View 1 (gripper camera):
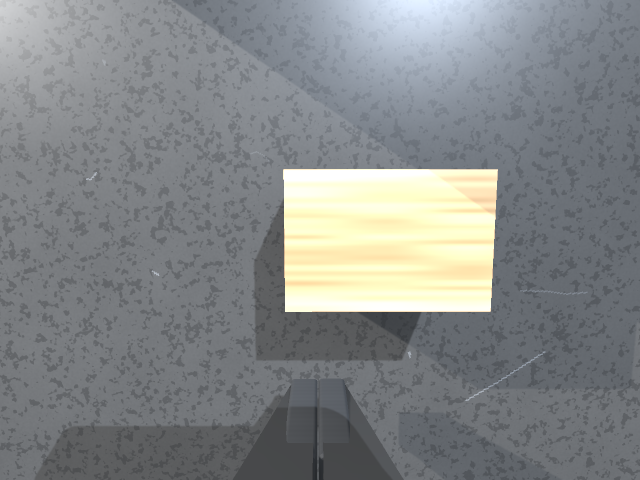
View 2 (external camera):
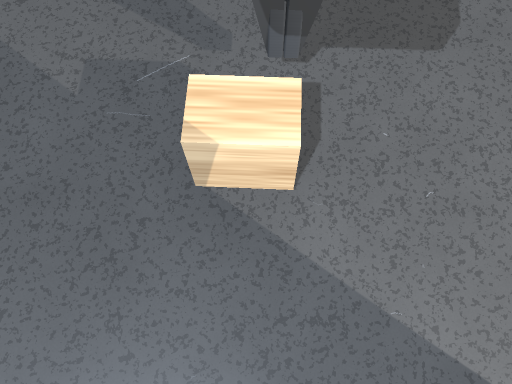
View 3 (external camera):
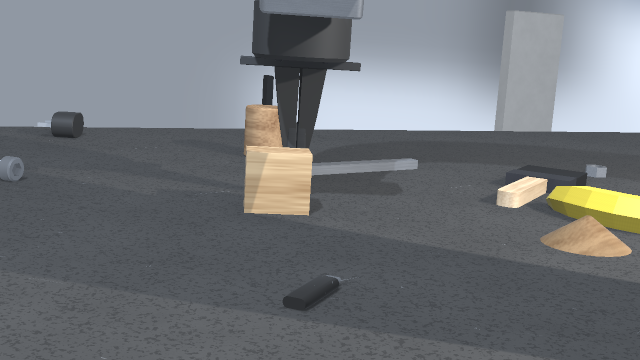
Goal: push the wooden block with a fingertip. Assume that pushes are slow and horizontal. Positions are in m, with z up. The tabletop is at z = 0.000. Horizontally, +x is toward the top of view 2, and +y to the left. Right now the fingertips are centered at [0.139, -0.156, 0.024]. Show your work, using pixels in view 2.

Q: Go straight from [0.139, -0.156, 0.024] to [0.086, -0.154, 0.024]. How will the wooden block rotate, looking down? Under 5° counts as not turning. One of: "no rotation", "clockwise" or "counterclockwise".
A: Center of mass: [244, 136]
Path: [283, 48] to [280, 151]
Looking along the push, its line passes 0.015 m left of the center of mass.
Pushing on the left turns it clockwise.
Answer: clockwise
